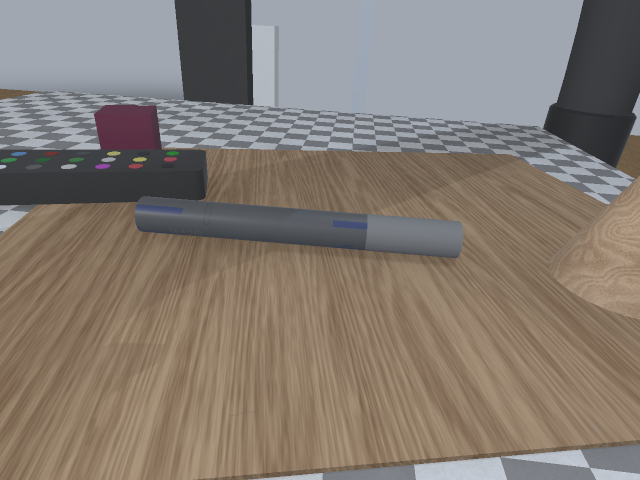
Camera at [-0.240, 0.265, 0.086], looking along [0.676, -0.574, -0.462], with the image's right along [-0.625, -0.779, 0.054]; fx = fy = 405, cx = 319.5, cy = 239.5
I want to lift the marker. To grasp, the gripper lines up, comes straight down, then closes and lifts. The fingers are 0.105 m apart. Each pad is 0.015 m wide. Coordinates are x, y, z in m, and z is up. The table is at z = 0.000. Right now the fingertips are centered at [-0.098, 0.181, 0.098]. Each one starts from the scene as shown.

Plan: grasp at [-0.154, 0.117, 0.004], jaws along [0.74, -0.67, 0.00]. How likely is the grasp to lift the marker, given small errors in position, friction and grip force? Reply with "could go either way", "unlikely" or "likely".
likely

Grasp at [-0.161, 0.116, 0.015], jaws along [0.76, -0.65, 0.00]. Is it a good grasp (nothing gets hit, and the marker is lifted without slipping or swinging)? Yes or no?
No

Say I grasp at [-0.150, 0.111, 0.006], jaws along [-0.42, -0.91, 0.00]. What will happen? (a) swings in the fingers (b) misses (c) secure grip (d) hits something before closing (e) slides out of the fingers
d

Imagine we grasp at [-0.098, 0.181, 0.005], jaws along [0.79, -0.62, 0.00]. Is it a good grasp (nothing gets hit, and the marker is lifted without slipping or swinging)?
Yes

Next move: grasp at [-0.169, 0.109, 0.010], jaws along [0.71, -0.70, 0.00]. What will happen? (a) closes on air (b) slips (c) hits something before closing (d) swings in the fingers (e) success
a

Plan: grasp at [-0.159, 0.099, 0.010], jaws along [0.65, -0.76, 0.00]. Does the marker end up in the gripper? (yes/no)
no
